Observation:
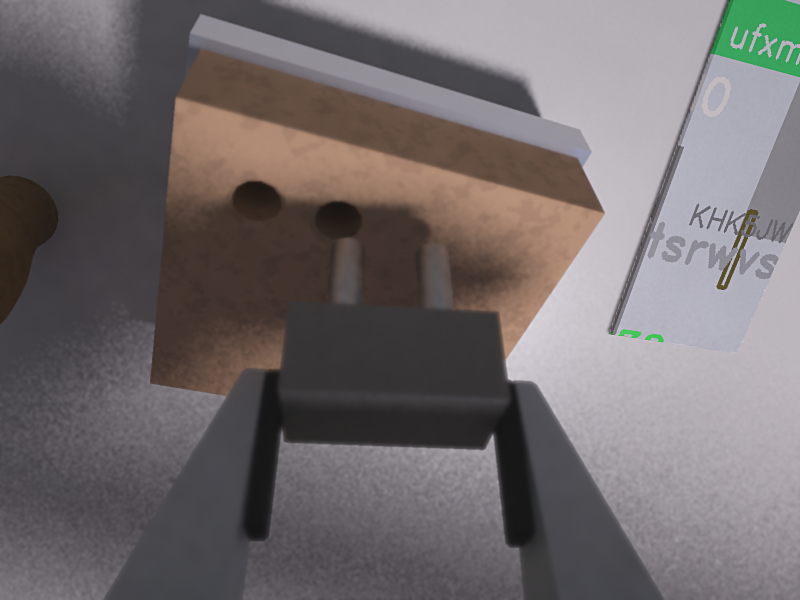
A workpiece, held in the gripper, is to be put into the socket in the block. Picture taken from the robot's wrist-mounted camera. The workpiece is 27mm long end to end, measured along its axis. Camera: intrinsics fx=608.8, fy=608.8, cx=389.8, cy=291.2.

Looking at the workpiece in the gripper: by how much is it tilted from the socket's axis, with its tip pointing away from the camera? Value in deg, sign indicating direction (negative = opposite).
-9.2

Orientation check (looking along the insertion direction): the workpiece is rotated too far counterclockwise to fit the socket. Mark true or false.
True

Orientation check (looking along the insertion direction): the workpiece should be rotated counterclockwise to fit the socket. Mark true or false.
False

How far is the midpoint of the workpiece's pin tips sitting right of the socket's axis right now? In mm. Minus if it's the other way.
13

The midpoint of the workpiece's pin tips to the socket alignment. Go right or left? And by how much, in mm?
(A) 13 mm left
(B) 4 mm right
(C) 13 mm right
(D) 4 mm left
A

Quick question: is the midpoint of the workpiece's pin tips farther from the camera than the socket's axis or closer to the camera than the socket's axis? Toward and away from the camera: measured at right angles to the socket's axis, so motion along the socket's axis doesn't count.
Farther

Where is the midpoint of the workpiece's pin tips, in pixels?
[390, 251]

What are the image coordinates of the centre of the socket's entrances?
[298, 214]

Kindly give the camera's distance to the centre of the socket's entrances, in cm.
8.9 cm

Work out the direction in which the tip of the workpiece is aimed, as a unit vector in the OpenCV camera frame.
[0.00, -0.79, 0.62]

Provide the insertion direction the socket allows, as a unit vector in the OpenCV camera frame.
[-0.03, -0.68, 0.73]

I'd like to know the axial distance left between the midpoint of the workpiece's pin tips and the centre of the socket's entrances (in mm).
5

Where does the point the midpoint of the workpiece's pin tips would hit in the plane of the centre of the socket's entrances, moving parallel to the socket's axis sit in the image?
[389, 229]
